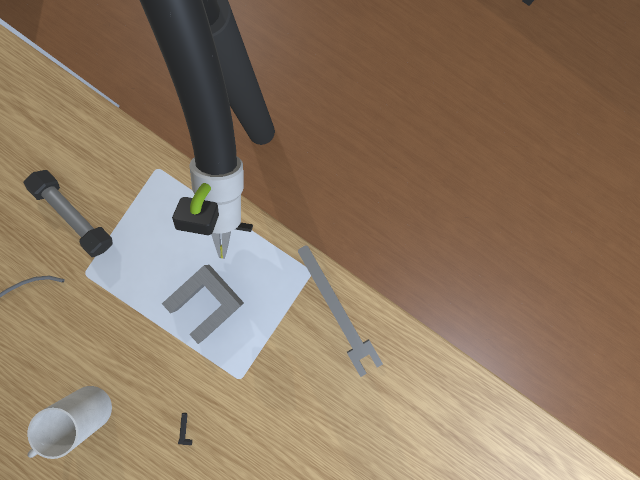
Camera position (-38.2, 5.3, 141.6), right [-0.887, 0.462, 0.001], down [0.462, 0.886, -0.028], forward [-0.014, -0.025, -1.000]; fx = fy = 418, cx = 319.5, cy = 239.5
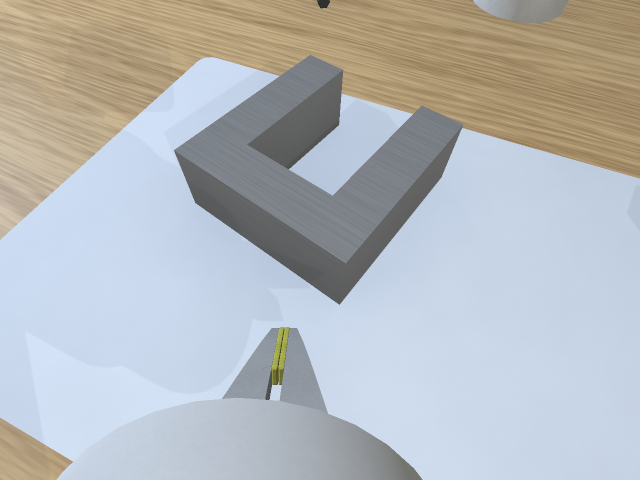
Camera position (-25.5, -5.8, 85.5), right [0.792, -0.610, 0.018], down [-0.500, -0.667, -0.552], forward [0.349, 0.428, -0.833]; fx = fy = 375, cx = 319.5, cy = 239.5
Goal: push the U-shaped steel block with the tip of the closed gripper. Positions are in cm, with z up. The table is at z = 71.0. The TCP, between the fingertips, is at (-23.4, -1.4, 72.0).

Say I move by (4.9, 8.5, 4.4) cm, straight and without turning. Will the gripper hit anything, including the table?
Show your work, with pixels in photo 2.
Path of the gripper's tip: (284, 334) to (258, 71)
Height above the table: 1.0 cm to 5.3 cm
After 3.4 cm, a finger hits the U-shaped steel block at (287, 236).
Answer: Yes.
